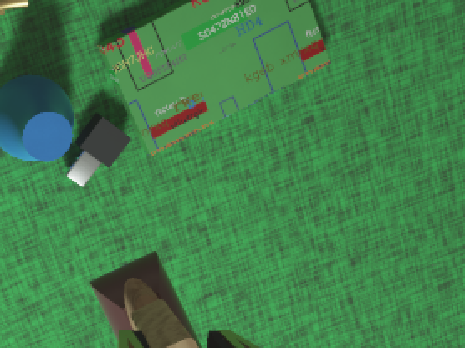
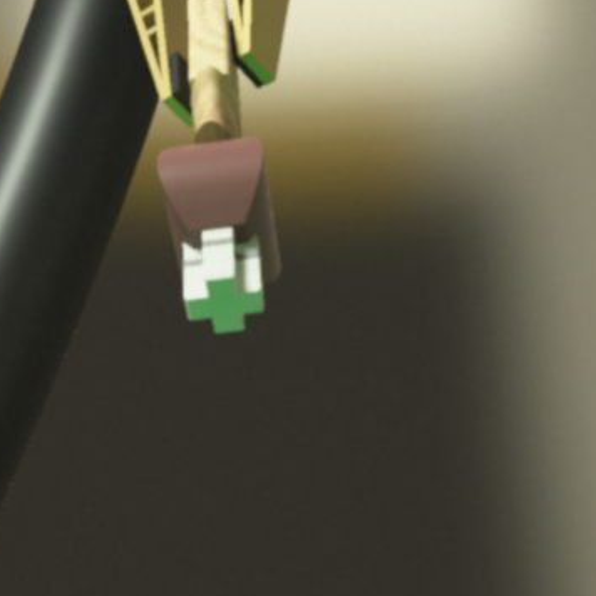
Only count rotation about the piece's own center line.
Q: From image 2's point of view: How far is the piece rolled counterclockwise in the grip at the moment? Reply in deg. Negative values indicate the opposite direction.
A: -27

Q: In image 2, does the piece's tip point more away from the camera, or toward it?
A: toward

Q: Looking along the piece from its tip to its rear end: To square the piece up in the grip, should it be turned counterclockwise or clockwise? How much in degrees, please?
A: 27 degrees counterclockwise
